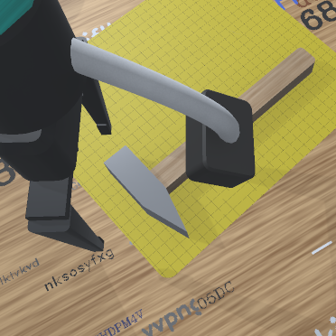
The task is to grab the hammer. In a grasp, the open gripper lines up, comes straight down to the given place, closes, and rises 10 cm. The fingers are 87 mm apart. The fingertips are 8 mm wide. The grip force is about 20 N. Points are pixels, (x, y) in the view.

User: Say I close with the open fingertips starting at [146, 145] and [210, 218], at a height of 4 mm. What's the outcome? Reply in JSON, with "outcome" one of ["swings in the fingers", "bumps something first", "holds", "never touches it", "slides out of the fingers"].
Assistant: {"outcome": "holds"}
